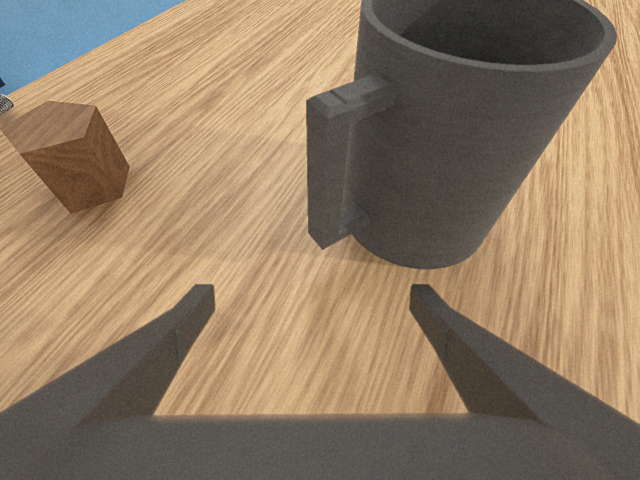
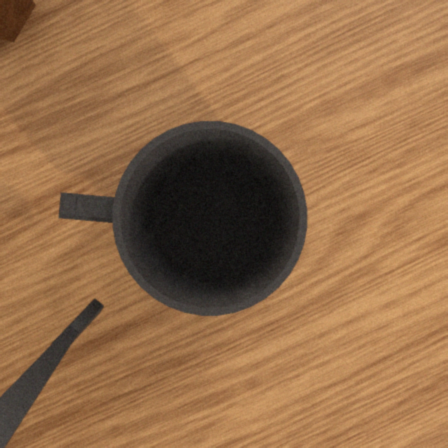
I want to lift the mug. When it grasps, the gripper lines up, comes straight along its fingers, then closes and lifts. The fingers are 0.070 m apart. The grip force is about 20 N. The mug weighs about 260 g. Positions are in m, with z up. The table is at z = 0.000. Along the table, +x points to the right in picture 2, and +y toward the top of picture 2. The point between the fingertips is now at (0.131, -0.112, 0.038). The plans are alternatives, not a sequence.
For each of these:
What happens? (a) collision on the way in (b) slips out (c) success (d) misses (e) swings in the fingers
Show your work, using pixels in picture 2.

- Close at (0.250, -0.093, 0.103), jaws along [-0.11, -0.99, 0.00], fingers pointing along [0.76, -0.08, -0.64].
Open fingertips: (258, 308) and (276, 146)
Their height above the table: 0.103 m
Way in: a finger hits the mug at (257, 141).
Answer: a

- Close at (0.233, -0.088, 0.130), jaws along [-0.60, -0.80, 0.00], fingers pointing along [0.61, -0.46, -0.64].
Open fingertips: (172, 288) and (284, 138)
Their height above the table: 0.130 m
Way in: clear.
Between the pads: nothing. They close 0.033 m to the side of it.
Answer: d

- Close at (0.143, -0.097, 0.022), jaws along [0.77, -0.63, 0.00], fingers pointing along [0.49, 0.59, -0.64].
Open fingertips: (27, 198) and (119, 273)
Their height above the table: 0.022 m
Way in: clear.
Between the pads: nothing. They close 0.020 m to the side of it.
Answer: d
